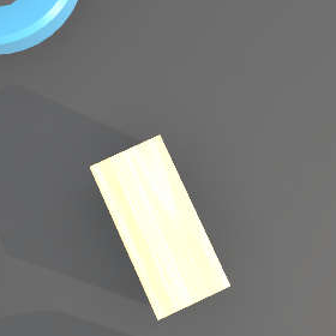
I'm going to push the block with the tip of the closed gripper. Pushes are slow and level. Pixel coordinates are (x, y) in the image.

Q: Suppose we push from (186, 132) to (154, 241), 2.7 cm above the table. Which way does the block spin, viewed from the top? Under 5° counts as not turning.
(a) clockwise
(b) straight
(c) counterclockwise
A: c
